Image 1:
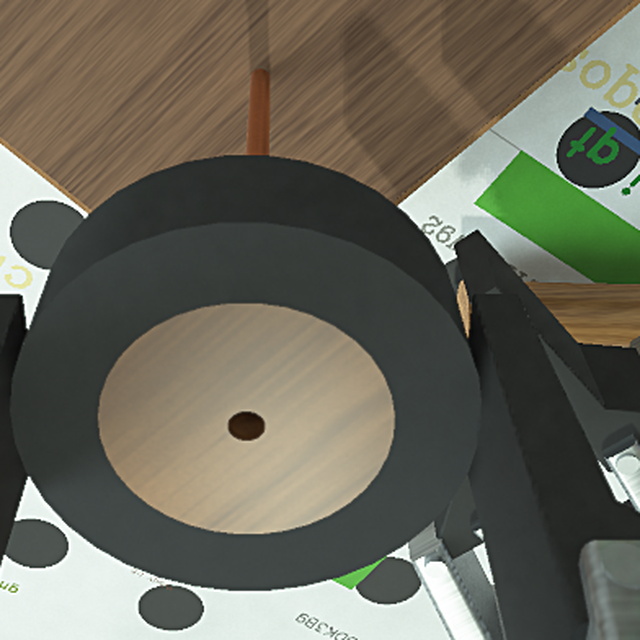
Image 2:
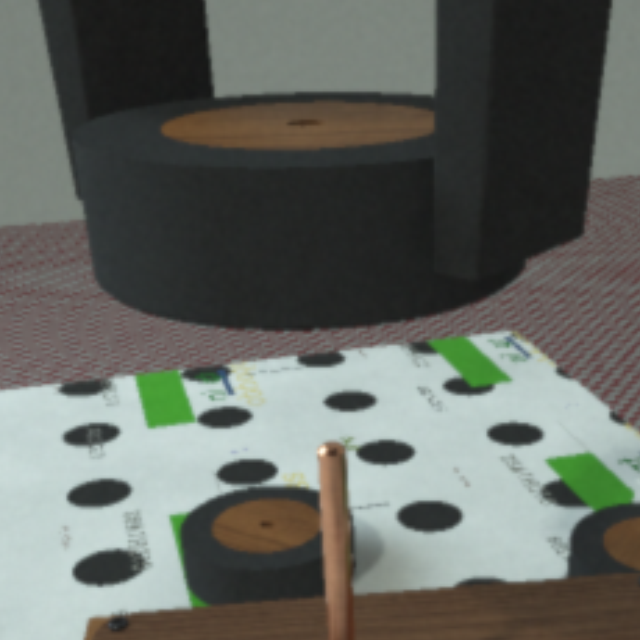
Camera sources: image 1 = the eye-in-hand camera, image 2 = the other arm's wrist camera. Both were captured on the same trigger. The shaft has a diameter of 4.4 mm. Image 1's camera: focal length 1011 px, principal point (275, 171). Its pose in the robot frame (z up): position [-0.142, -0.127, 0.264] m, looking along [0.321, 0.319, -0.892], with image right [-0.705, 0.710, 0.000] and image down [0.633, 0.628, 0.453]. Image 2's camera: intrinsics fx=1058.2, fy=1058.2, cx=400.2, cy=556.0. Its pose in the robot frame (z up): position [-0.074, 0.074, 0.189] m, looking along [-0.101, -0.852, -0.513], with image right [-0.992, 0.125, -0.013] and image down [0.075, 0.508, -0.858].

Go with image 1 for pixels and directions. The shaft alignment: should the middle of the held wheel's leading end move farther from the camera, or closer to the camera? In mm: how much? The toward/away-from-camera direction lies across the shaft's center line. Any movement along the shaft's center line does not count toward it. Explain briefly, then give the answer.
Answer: Image 1: leading end at (249, 339), shaft at (254, 228)
Image 2: leading end at (313, 262), shaft at (331, 444)
Let g be the gap along the axis, d the offset away from image 1's camera, and s the offset to the right in image 1
s ≈ -0.1 mm
In image 1 it looks 15.3 mm out along the axis: 0.5 g + 0.86 d = 15.3
In image 2 it looks 24.7 mm out along the axis: 0.91 g - 0.3 d - 0.3 s = 24.7
Solving: g = 27.7 mm, d = 1.7 mm
=> 1.7 mm closer
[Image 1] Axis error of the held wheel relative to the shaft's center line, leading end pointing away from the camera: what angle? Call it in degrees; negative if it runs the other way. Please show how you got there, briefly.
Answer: Leading end at (249, 339)
10 mm back along its center line: (248, 385)
If it were straight, that would be at (248, 385)
The difference has a component of 0.0 px farther from the camera
At about 6.13 px/mm, that's 0.0 / 6.13 = 0.0 mm
Its tail end leans asin(0.0 / 10) = 0° that way
=> 0
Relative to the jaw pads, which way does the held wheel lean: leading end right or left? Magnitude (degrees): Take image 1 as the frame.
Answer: 0 degrees
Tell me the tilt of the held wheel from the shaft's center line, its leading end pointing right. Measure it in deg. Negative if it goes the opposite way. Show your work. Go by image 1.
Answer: Leading end at (249, 339)
10 mm back along its center line: (248, 385)
If it were straight, that would be at (248, 385)
The difference has a component of 0.0 px right
At about 7.71 px/mm, that's 0.0 / 7.71 = 0.0 mm
Its tail end leans asin(0.0 / 10) = 0° that way
=> 0
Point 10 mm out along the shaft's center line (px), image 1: (253, 261)
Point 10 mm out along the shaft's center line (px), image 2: (328, 382)
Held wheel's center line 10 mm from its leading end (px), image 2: (309, 186)
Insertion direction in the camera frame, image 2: [0.01, 0.86, 0.51]
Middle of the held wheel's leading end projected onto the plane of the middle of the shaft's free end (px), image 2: (323, 448)
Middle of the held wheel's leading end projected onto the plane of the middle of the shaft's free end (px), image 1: (253, 237)
